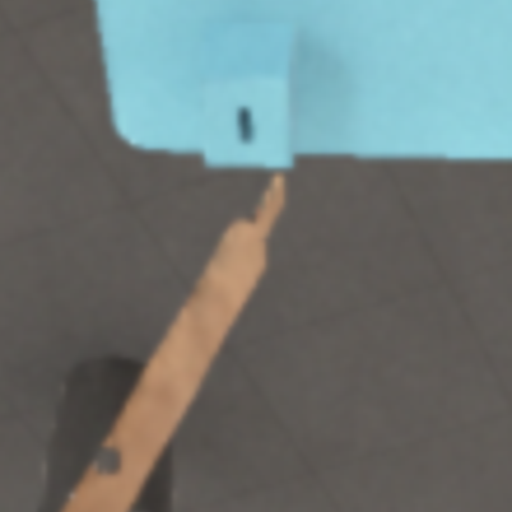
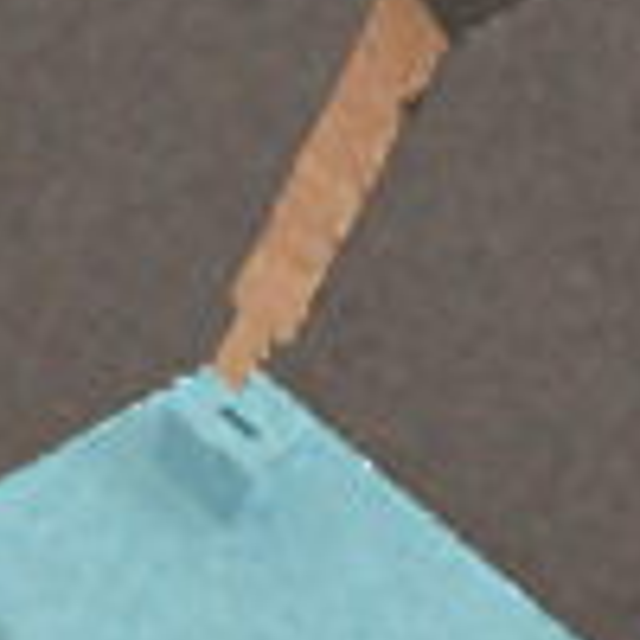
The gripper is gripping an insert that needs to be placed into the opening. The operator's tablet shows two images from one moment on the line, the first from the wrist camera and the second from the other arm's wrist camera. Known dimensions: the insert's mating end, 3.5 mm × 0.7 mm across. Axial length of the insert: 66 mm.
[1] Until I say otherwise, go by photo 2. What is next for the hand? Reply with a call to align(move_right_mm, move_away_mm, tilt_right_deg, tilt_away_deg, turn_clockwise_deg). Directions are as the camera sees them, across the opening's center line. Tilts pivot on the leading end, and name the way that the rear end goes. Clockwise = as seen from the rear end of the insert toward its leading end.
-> align(1.8, 3.0, -10, -14, -5)
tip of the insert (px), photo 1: (280, 188)
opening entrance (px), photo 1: (245, 125)
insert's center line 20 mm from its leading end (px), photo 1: (170, 382)
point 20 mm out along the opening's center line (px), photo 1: (216, 318)
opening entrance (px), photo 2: (238, 423)
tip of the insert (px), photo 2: (226, 382)
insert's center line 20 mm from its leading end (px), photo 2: (329, 182)
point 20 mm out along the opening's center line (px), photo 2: (288, 248)
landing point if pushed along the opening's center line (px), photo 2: (210, 441)
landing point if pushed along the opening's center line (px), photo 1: (288, 125)
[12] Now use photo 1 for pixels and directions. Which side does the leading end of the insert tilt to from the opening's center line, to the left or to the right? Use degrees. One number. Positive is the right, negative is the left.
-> 17.3
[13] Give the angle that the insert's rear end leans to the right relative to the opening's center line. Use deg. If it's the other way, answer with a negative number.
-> -17.3
